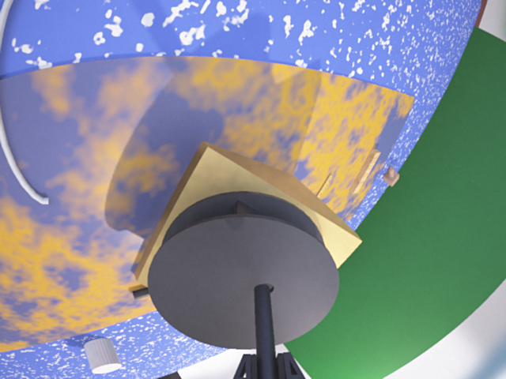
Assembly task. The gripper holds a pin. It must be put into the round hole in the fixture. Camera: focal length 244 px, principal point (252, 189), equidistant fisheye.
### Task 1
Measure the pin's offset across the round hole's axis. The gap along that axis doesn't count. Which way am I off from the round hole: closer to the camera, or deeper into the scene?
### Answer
Closer to the camera.

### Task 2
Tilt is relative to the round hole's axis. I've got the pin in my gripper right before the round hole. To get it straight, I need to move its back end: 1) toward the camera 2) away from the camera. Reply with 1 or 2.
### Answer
1

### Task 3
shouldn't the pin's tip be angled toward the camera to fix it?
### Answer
no

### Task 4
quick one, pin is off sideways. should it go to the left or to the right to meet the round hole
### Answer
to the right

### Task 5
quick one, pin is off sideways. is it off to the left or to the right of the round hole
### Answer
to the left
